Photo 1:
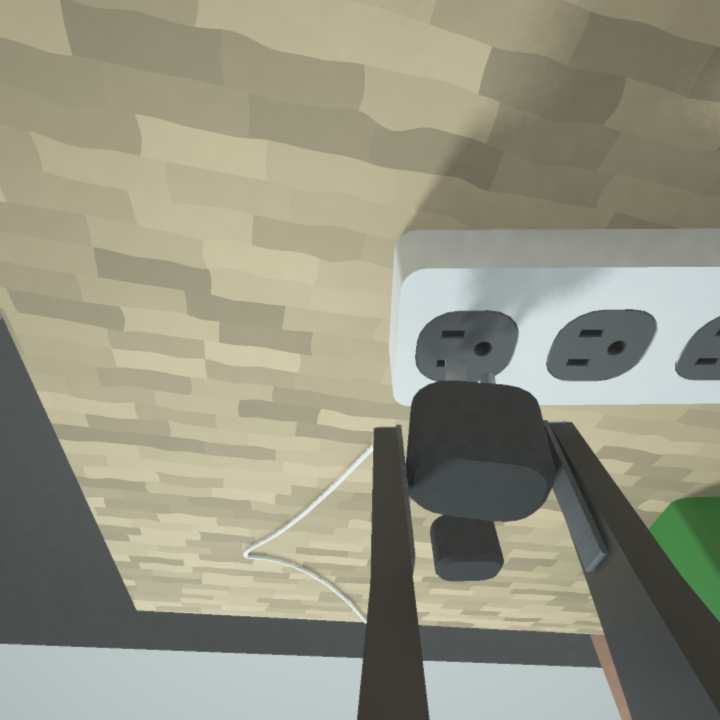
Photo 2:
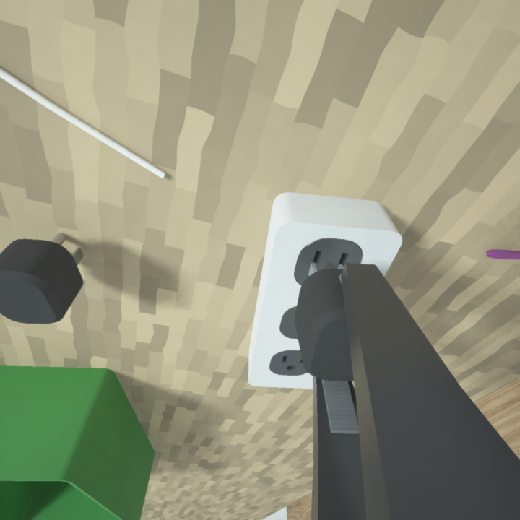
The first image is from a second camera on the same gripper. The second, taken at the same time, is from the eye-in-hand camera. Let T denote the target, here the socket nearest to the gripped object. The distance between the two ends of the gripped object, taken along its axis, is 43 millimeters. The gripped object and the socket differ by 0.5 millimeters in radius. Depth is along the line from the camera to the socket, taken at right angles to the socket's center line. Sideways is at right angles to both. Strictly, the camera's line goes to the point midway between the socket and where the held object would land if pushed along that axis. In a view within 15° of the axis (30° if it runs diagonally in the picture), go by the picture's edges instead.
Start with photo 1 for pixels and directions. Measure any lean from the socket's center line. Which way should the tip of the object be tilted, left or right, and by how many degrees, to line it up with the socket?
Left, 9 degrees
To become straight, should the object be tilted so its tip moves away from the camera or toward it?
It should be tilted so its tip moves toward the camera.
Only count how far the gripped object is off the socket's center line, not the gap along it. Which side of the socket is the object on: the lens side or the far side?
the far side
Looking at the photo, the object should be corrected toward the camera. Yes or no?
Yes
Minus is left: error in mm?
-1.6 mm
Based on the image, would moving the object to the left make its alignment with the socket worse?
Yes
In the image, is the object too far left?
Yes
